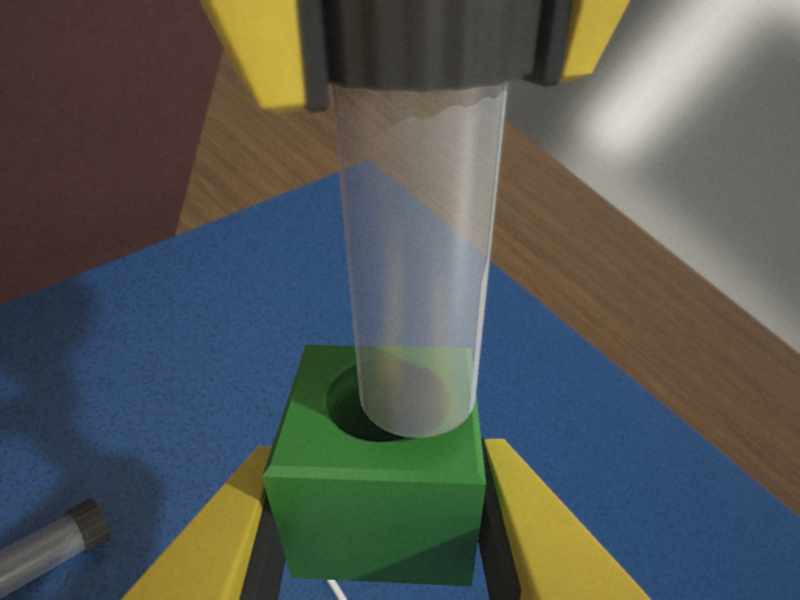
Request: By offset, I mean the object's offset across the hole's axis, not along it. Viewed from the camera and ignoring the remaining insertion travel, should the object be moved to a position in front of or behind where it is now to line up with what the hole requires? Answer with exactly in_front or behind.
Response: behind

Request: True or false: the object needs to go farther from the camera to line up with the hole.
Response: True

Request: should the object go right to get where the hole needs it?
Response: no

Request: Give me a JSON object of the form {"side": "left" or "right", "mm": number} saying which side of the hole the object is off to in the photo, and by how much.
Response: {"side": "right", "mm": 6}

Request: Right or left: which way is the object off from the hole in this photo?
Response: It's off to the right.
